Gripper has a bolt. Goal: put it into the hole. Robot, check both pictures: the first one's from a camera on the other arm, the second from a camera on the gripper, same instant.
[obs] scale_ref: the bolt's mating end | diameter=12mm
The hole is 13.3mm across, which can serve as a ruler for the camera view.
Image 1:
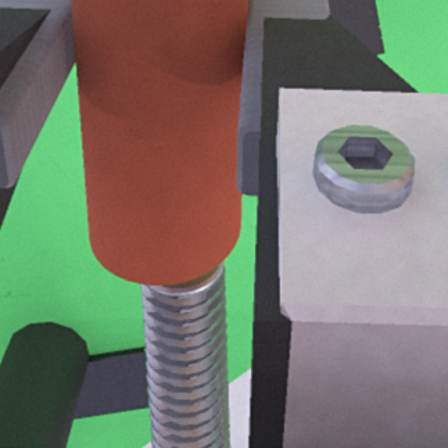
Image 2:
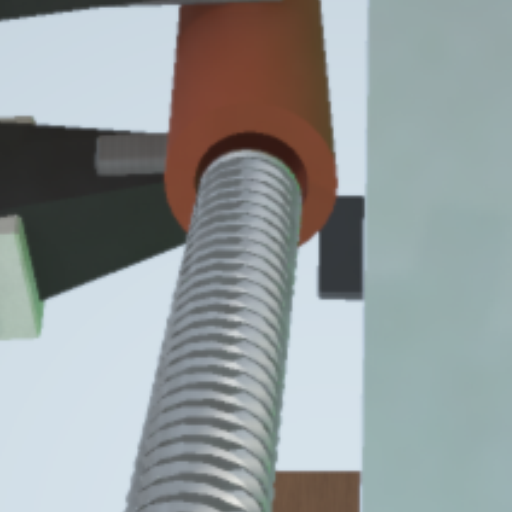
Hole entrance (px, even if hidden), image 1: [166, 224]
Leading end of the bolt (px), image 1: [182, 259]
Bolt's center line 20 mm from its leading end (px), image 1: [187, 372]
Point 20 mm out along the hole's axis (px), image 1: [168, 332]
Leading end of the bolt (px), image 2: [250, 196]
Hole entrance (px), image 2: [251, 185]
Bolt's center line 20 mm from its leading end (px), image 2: [234, 297]
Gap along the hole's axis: 6.0 mm
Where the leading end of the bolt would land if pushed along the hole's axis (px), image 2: [250, 168]
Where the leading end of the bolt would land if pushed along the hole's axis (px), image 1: [182, 224]
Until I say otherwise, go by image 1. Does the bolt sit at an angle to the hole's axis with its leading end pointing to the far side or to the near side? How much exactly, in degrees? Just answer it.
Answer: Far side, 5.0°
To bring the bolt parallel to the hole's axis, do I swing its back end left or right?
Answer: Left
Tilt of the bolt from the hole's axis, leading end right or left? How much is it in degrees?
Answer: Left, 1.7°
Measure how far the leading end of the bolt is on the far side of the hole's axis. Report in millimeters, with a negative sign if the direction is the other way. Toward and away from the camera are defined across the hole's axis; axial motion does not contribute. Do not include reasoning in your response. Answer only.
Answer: -0.4
